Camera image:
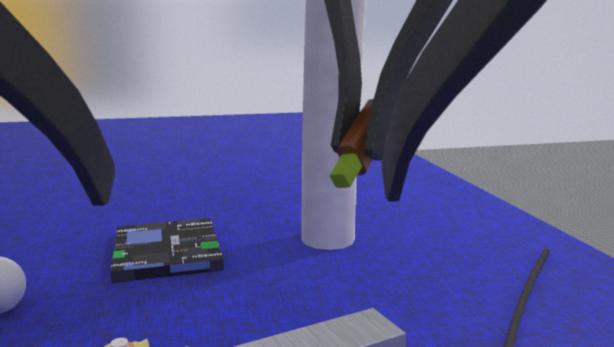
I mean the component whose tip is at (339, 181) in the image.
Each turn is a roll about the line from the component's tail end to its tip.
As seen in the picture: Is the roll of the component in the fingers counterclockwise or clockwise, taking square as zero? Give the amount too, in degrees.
counterclockwise, 14°
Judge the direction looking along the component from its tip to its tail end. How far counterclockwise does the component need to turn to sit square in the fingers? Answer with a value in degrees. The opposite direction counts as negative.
-14
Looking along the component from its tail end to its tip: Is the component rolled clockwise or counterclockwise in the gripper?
clockwise
